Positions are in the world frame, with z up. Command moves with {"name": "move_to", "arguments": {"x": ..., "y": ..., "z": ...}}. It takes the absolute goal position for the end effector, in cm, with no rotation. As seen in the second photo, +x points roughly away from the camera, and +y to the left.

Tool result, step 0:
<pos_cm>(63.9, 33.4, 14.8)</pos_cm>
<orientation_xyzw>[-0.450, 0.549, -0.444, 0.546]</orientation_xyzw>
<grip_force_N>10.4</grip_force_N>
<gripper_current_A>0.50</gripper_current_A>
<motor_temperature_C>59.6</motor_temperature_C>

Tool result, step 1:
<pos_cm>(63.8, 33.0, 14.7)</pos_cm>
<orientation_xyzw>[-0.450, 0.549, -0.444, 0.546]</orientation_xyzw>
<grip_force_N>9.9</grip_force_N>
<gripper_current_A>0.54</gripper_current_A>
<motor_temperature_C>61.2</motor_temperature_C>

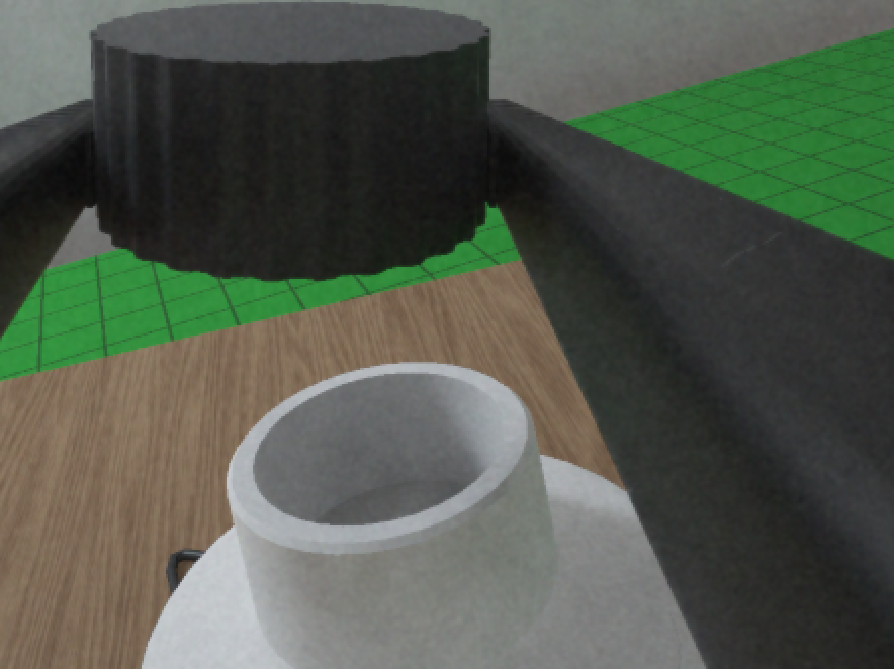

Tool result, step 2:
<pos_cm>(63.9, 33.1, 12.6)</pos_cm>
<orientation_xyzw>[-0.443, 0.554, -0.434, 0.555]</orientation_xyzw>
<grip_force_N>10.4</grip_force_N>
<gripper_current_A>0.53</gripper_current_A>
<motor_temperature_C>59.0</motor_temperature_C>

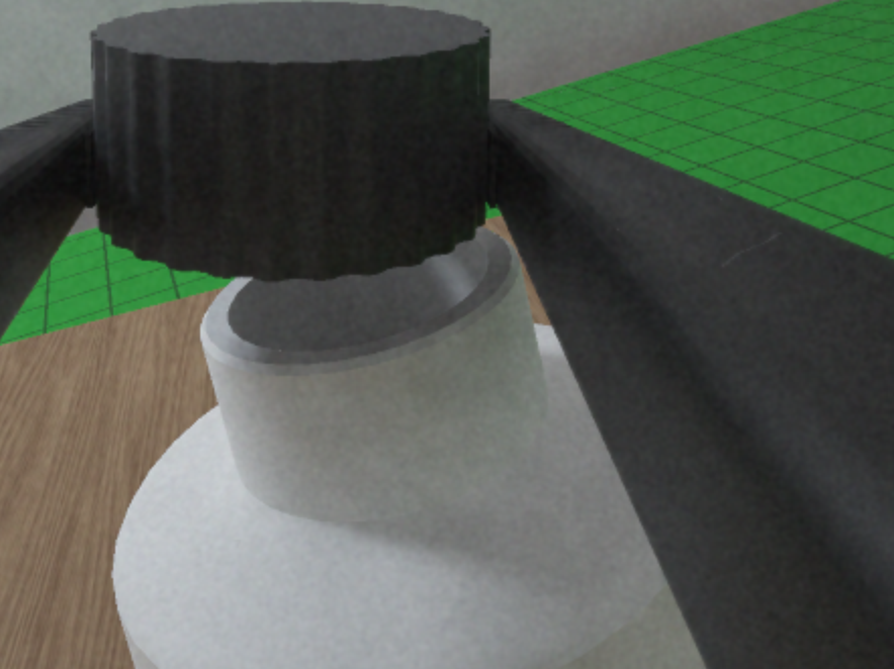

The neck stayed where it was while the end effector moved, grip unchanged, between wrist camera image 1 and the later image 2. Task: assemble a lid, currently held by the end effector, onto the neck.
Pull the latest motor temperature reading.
59.0 C
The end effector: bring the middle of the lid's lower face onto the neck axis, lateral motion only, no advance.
{"name": "move_to", "arguments": {"x": 64.2, "y": 32.6, "z": 12.6}}
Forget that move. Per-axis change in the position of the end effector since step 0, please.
(0.0, -0.3, -2.2)
